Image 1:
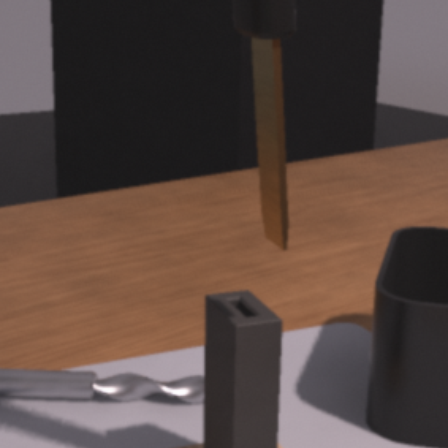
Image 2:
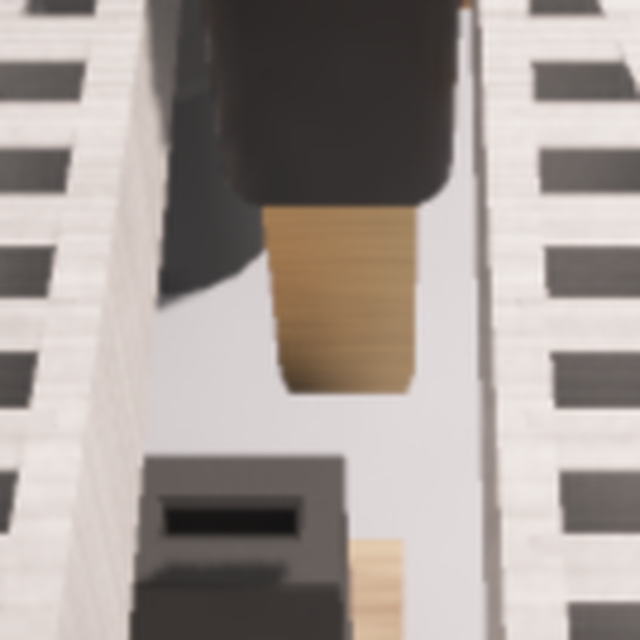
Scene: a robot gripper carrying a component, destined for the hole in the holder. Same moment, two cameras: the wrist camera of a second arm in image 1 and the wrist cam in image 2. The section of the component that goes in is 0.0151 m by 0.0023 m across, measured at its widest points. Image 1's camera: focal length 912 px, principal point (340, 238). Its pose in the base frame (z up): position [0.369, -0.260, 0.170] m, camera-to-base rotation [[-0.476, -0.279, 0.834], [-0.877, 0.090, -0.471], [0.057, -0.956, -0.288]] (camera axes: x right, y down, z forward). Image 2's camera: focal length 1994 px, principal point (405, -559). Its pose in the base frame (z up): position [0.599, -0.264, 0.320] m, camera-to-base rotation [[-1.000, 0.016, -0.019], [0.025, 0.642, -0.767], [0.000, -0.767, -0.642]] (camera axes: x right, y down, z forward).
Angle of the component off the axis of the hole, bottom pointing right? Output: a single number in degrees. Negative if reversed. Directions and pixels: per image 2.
0
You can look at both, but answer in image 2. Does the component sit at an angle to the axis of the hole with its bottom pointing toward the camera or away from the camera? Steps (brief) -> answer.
If it were straight, the component would be seen about 25° from end-on
It's seen about 19° from end-on
Its back end leans 25 - 19 = 6° toward the camera, so its bottom points away from the camera
=> Away
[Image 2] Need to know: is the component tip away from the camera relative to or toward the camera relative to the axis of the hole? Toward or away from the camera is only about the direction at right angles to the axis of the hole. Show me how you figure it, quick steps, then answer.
Image 2: bottom at (348, 390), hole at (228, 518)
Image 1: bottom at (276, 243), hole at (243, 306)
Let g be the gap along the axis, d the offset away from image 2's camera, and s the offset to the right in image 2
s ≈ 15.4 mm
In image 2 it looks 10.2 mm out along the axis: 0.38 g + 0.92 d - 0.07 s = 10.2
In image 1 it looks 18.8 mm out along the axis: 0.93 g + 0.18 d - 0.32 s = 18.8
Solving: g = 25.2 mm, d = 1.9 mm
=> Away
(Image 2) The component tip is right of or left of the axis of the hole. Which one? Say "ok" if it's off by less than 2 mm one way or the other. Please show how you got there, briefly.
Bottom at (348, 390), hole at (228, 518)
Gap along the axis ≈ 25.0 mm
Pushed straight in, it lands at (351, 484)
Its miss has a component of 126.3 px right
Scale that way ≈ 8.22 px/mm
Offset = 126.3 / 8.22 = 15.4 mm
=> Right
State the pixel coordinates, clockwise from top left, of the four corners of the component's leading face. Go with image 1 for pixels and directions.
(265, 237), (268, 236), (287, 250), (283, 250)
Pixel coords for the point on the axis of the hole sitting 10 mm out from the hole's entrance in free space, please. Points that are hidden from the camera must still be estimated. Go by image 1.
(243, 276)
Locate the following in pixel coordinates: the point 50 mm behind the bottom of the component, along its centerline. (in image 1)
(267, 74)
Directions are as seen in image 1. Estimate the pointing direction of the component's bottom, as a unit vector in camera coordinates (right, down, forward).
[0.03, 0.94, 0.33]
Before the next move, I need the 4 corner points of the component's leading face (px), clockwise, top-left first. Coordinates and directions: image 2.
(289, 384), (406, 385), (406, 395), (288, 395)
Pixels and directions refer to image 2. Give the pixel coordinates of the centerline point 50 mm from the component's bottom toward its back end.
(340, 200)
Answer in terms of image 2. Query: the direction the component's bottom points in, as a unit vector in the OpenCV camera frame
[-0.01, 0.70, 0.71]
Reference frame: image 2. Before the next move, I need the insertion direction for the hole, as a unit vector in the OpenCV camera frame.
[0.00, 0.77, 0.64]
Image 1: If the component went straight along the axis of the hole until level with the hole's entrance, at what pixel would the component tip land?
(273, 321)
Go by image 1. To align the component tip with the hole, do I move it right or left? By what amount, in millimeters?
Left, 9.4 mm
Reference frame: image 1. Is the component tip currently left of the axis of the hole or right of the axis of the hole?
Right
